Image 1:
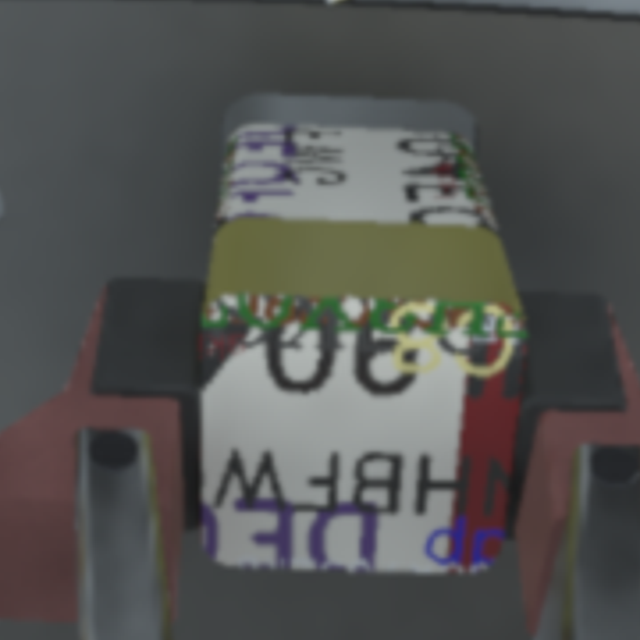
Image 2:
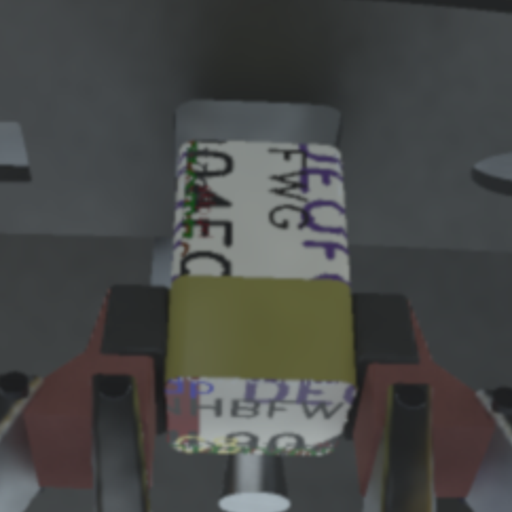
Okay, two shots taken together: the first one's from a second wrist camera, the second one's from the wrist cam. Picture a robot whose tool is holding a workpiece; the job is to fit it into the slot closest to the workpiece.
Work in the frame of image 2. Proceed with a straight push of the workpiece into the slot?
Yes. It's lined up and straight, so slide it straight in.
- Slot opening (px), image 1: x=346, y=218
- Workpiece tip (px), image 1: x=346, y=242
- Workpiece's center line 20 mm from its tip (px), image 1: x=350, y=312
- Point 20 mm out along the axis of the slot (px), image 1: x=350, y=282
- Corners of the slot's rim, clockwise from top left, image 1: x=222, y=93, x=482, y=103, x=461, y=335, x=217, y=327
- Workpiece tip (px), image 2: x=256, y=192
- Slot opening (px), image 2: x=255, y=159
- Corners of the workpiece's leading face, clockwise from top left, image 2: x=179, y=138, x=343, y=145, x=323, y=240, x=181, y=234
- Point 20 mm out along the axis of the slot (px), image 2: x=255, y=239
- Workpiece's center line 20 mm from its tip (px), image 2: x=256, y=277
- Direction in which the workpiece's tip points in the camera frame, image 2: [0.02, -0.86, 0.51]
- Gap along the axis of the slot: 8.5 mm
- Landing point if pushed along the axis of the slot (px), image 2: x=256, y=159
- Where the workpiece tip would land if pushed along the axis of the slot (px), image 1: x=344, y=216
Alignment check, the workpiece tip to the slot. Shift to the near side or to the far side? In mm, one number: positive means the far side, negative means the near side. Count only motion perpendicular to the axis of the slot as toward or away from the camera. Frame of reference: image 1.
0.3
